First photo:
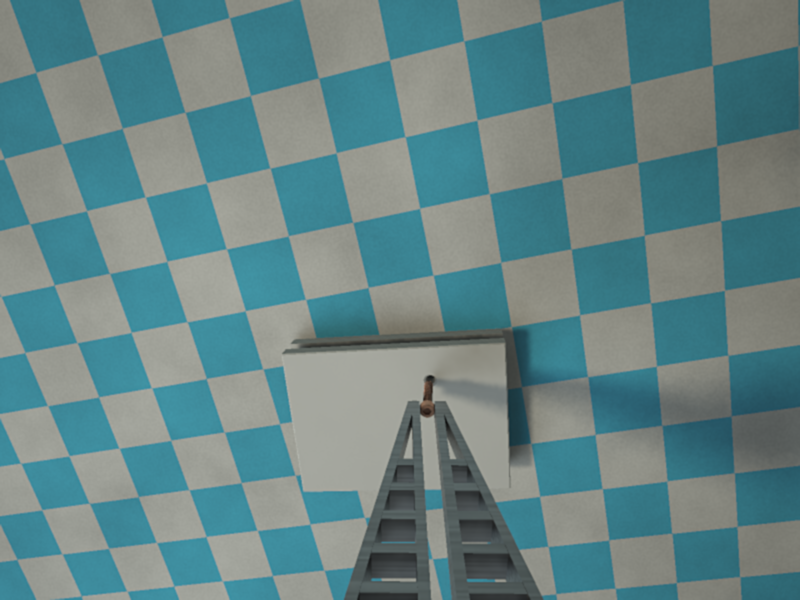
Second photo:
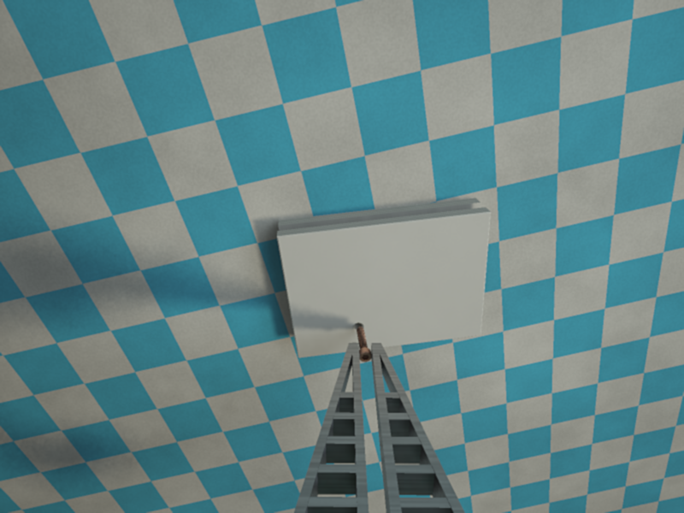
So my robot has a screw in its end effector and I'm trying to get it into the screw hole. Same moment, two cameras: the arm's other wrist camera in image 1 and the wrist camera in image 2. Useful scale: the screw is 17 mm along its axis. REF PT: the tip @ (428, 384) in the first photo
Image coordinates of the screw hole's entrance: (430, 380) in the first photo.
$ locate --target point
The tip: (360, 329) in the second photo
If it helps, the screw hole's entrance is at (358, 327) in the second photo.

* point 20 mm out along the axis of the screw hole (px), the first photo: (428, 408)
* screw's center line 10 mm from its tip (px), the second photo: (363, 345)
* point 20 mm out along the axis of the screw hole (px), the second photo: (364, 361)
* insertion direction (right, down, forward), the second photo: [-0.08, -0.46, 0.89]
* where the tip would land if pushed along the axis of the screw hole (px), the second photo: (359, 326)
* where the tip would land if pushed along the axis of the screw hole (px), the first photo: (428, 381)
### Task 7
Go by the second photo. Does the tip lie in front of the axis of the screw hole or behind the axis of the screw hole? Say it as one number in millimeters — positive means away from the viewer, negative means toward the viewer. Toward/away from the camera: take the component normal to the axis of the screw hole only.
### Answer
0
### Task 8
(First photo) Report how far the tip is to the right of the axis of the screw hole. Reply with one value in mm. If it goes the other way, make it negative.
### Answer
-1
